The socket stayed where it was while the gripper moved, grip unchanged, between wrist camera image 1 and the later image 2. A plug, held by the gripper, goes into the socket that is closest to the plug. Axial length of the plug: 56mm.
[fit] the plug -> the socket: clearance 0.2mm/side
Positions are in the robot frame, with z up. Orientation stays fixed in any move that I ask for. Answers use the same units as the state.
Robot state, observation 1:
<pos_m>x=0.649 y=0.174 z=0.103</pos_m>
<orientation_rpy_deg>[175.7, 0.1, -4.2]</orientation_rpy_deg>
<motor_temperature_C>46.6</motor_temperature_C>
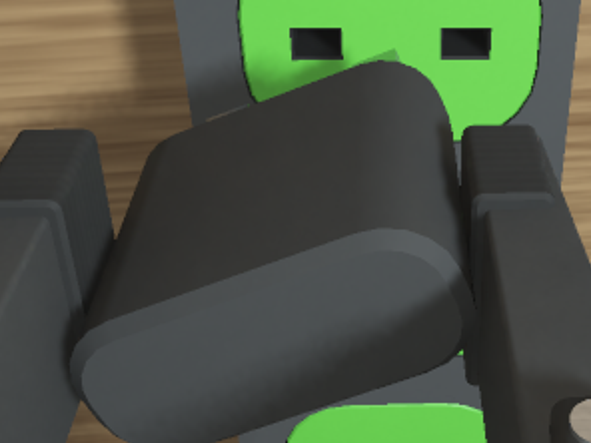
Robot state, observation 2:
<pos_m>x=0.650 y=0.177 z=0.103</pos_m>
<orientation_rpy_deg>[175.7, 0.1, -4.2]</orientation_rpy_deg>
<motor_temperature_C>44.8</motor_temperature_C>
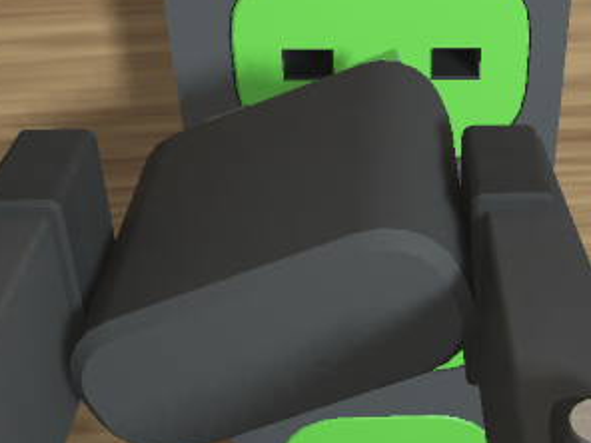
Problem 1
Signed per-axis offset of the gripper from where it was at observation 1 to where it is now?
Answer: x=0.001 y=0.003 z=0.000
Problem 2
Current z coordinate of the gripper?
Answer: 0.103 m
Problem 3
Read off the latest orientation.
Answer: [175.7, 0.1, -4.2]
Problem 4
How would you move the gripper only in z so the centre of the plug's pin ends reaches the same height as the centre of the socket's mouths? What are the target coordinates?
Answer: x=0.650 y=0.177 z=0.091
